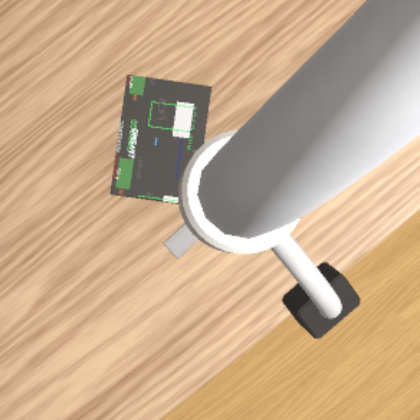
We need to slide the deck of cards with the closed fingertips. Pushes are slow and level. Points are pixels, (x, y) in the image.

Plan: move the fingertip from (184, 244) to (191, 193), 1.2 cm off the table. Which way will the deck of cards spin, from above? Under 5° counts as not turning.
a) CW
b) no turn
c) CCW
c
